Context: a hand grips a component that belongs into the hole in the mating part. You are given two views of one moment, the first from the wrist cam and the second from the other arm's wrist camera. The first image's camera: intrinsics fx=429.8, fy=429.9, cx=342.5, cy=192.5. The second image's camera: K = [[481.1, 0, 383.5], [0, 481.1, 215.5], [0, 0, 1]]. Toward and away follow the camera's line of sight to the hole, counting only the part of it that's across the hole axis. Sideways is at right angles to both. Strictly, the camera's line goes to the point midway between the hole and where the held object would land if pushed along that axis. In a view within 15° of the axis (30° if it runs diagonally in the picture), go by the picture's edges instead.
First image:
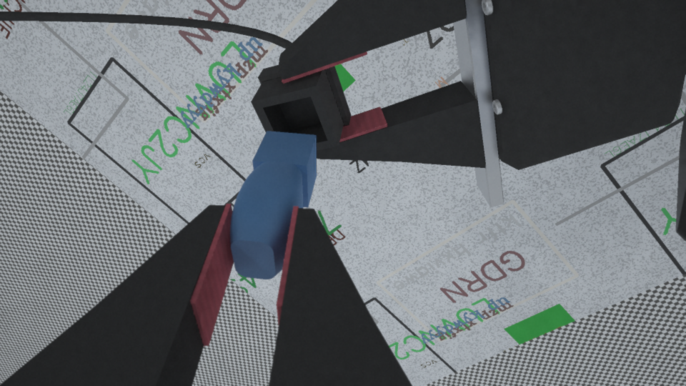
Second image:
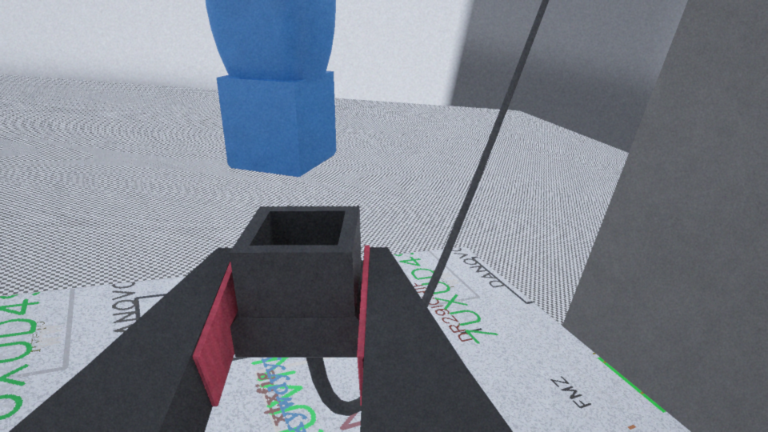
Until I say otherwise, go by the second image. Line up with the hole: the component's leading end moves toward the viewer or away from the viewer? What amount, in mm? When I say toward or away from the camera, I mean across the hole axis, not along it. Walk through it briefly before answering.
The second image: tip at x=284, y=161, hole at x=301, y=226
The first image: tip at x=292, y=152, hole at x=295, y=124
Let g be the gap along the axis, d the offset away from the second image's camera, and s the offset to the right in the second image
s ≈ -2.0 mm
In the second image it looks 12.8 mm out along the axis: 0.91 g + 0.41 d = 12.8
In the first image it looks 2.3 mm across the axis (right is positive): -0.62 d - 0.79 s = 2.3
Solving: g = 14.6 mm, d = -1.2 mm
Final answer: 1.2 mm away
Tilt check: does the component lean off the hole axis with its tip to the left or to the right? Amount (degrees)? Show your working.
Tip at x=284, y=161
20 mm back along its center line: x=276, y=51
If it were straight, that would be at x=274, y=51
The difference has a component of 1.8 px to the right
At about 5.84 px/mm, that's 1.8 / 5.84 = 0.3 mm
Its back end leans asin(0.3 / 20) = 1° that way, so its tip points to the left
Final answer: 1° left
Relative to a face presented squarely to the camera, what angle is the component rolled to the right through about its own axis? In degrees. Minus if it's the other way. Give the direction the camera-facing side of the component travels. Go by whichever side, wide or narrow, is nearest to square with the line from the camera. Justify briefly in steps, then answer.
Across its tip, its midline runs from x=253, y=157 to x=318, y=165
Square to the camera, that would run from x=246, y=163 to x=321, y=159
So it's rolled about 32° to the left
Final answer: -32
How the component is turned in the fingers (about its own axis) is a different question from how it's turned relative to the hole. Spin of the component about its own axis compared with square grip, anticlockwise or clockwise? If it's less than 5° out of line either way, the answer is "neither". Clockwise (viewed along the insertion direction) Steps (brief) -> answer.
Across its tip, its midline runs from x=253, y=157 to x=318, y=165
Square in the fingers, that would run from x=253, y=157 to x=318, y=165
So it's rolled about 0°
Final answer: neither
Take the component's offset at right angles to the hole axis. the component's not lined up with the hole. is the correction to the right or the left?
to the right
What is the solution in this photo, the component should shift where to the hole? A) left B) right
B
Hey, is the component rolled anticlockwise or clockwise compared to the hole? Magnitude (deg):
19° clockwise
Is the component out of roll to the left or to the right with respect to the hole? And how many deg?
19° left
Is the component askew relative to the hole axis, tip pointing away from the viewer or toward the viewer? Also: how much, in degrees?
1° away
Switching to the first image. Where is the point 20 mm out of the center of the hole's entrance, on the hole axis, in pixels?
x=282, y=159
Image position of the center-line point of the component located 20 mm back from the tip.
x=278, y=193
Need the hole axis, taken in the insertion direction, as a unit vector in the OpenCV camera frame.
[0.12, -0.64, 0.76]
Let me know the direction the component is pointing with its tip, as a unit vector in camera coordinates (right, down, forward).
[0.11, -0.63, 0.77]
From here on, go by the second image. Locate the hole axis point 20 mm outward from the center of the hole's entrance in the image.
x=292, y=131
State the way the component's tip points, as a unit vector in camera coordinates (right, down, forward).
[-0.01, 0.91, 0.41]
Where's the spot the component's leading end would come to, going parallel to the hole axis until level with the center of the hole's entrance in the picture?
x=291, y=230
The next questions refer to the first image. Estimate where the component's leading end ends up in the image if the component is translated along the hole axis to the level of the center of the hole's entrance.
x=302, y=127
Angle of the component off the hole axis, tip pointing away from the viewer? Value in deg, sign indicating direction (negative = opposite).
1
